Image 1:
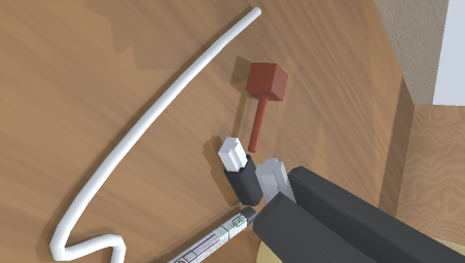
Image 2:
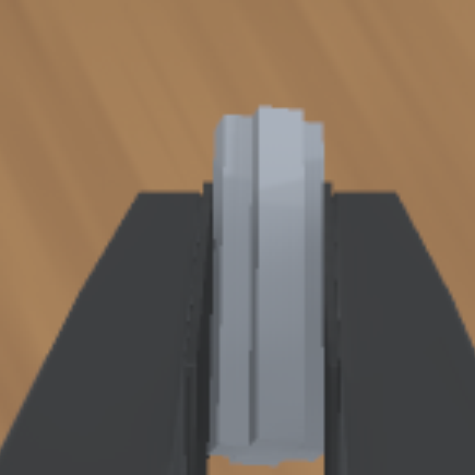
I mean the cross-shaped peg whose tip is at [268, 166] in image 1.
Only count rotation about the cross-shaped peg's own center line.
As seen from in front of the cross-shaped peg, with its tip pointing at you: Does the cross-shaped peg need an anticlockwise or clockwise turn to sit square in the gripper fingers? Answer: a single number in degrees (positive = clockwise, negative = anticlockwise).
15
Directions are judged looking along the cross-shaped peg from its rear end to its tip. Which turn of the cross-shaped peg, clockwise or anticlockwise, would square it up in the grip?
anticlockwise
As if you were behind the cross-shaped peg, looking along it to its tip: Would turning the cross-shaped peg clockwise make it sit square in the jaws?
no
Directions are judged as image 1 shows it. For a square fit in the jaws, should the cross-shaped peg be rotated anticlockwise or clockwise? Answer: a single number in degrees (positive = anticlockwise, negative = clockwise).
-15
